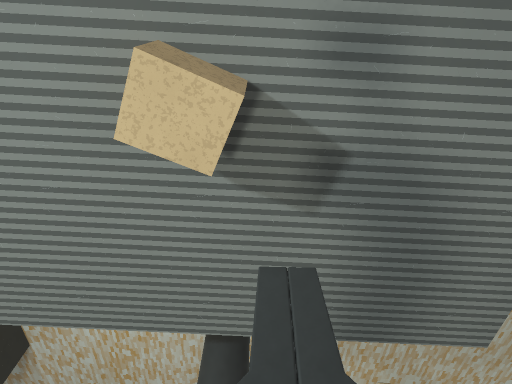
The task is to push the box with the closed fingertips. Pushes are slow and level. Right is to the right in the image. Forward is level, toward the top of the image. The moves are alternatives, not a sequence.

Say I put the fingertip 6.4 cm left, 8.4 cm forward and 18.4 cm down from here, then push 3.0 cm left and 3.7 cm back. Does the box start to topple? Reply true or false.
false

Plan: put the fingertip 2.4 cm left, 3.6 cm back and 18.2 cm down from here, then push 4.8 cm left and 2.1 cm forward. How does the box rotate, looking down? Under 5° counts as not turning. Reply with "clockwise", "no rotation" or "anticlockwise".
clockwise

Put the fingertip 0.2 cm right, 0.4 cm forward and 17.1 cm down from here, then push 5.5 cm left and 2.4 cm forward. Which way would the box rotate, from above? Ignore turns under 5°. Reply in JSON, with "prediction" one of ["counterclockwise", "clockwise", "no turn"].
{"prediction": "counterclockwise"}
